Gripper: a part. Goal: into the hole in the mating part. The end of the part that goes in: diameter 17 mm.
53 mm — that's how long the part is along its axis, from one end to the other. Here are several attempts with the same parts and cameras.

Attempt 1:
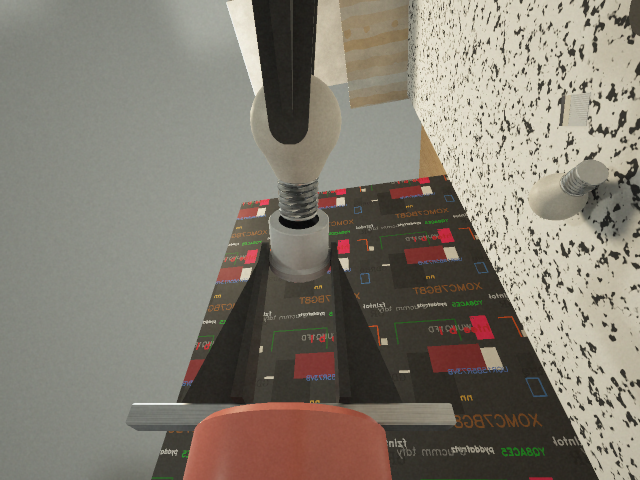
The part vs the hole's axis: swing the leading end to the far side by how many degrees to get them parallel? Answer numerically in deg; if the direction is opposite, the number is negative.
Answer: 0
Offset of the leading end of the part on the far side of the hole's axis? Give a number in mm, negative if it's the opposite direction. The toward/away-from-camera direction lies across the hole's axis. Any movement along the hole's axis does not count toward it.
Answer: 0
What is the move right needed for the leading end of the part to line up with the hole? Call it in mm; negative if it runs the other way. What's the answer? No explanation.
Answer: 0
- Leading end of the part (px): (298, 212)
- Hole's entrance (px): (298, 218)
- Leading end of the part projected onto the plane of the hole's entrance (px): (298, 218)
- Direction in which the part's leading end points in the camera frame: [-0.01, 0.82, 0.57]

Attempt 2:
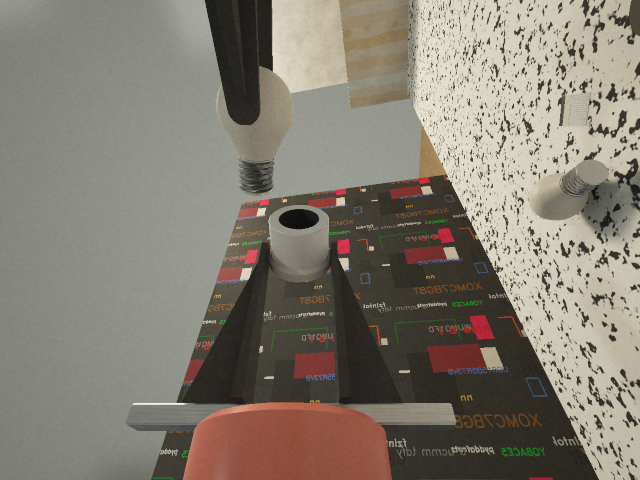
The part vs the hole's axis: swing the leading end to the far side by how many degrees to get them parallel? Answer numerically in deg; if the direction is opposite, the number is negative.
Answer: +2
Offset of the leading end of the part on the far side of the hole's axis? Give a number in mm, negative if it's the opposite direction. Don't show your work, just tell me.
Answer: +27
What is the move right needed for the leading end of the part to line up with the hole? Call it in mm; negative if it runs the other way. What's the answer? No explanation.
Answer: +18
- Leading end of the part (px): (256, 189)
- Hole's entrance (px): (298, 218)
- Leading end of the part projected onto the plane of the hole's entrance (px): (257, 194)
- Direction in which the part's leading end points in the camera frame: [-0.09, 0.84, 0.53]

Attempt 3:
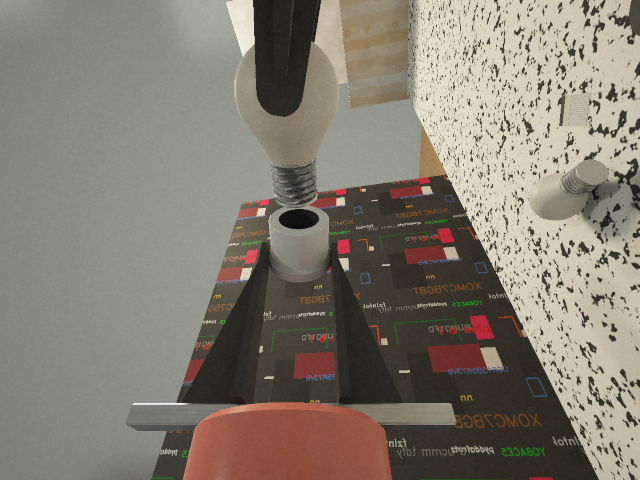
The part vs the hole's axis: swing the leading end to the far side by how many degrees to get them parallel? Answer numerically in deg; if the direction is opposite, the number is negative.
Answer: -3
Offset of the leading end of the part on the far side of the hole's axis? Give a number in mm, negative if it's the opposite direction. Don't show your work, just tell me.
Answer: -8
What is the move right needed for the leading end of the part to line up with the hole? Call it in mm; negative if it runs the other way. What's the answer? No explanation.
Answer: +1
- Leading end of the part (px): (296, 197)
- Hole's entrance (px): (298, 218)
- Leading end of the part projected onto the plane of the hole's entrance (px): (297, 228)
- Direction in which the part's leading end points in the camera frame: [0.04, 0.79, 0.61]

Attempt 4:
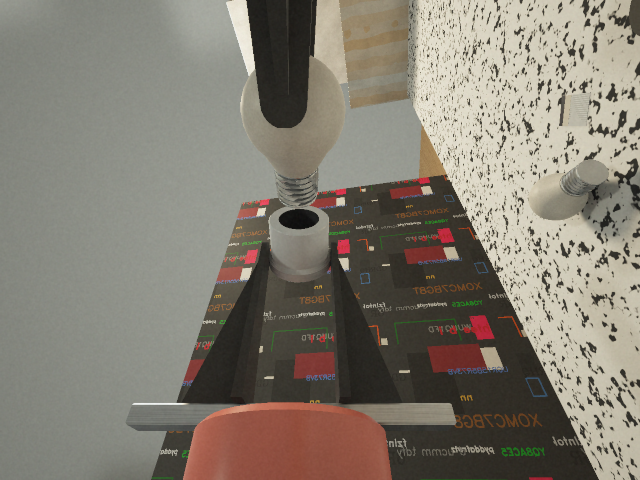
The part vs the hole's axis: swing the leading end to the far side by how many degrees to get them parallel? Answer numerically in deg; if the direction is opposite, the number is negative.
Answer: -20
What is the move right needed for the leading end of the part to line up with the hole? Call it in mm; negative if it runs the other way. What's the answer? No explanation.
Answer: 0
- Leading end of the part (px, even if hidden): (297, 194)
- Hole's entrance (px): (298, 218)
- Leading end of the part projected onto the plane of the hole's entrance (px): (298, 218)
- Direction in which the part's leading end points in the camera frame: [-0.01, 0.57, 0.82]

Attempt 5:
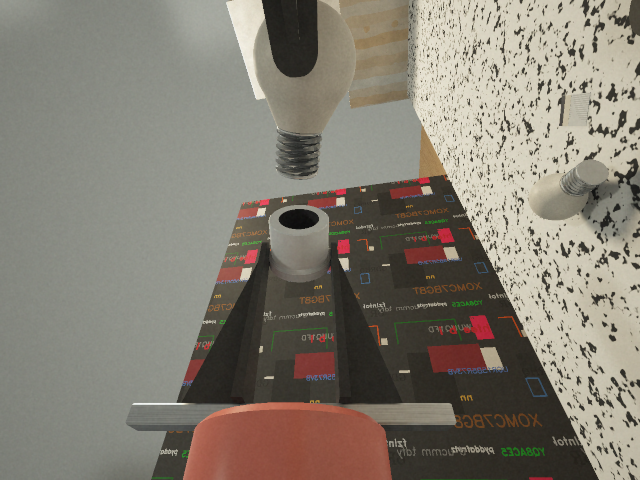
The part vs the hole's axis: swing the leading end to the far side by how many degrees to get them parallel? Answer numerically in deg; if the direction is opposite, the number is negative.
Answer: -1
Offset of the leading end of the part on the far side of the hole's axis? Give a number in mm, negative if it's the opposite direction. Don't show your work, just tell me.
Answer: -2
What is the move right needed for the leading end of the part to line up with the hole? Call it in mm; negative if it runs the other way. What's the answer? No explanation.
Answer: 0
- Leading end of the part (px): (296, 171)
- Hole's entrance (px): (298, 218)
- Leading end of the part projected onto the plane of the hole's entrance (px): (298, 221)
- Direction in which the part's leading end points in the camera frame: [-0.10, 0.82, 0.57]

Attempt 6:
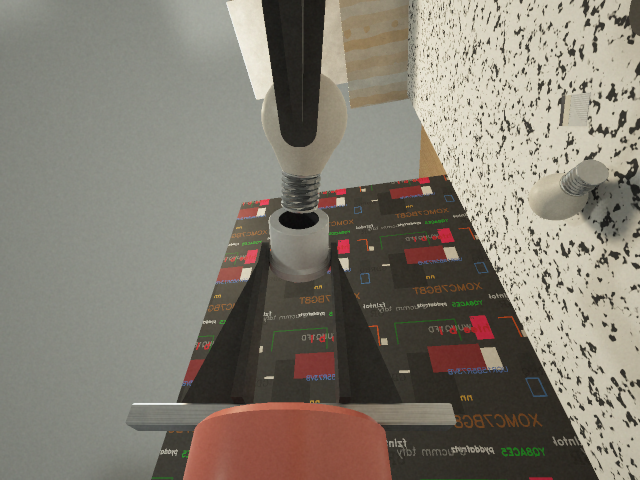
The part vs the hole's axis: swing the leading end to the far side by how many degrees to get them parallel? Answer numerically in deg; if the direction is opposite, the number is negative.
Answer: +3
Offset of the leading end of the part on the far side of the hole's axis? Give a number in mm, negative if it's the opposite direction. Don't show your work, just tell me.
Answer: +6
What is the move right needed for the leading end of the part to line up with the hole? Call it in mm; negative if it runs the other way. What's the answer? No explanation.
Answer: -1
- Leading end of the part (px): (299, 206)
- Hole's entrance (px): (298, 218)
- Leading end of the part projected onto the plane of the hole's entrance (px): (299, 212)
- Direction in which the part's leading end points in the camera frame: [-0.08, 0.85, 0.52]
